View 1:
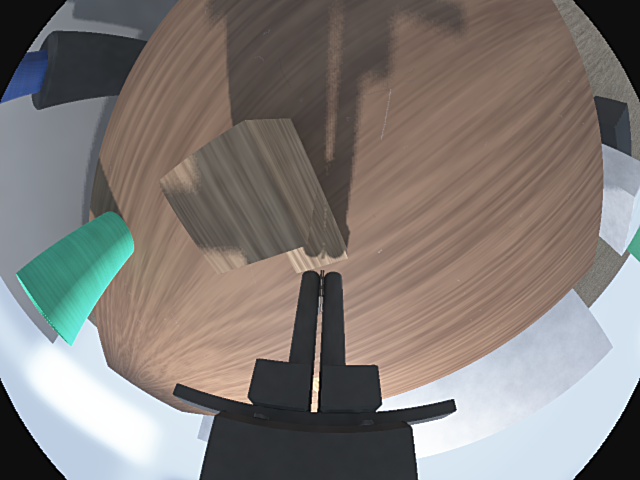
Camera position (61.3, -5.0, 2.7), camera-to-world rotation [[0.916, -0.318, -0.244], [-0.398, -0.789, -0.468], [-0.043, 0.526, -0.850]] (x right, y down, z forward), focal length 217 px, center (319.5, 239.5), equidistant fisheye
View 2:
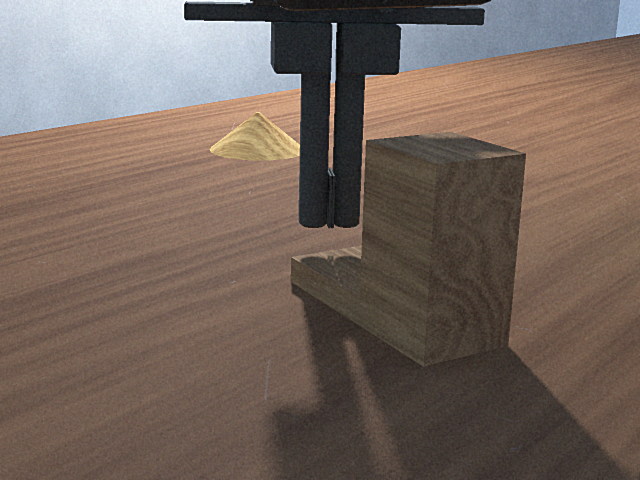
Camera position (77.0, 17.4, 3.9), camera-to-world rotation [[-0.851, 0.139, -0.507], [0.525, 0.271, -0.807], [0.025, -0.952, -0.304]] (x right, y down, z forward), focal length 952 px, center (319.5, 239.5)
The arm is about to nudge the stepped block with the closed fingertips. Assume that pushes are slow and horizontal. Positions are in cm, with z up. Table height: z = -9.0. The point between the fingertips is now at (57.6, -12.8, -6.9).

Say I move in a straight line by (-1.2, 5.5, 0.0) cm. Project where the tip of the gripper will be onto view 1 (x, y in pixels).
(256, 207)

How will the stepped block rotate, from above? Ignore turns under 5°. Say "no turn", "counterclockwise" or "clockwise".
clockwise

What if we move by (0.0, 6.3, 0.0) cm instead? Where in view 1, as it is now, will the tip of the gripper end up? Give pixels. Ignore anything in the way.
(269, 184)

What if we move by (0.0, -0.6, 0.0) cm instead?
(326, 286)

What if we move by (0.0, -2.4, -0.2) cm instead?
(335, 301)

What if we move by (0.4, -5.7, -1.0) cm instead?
(354, 317)
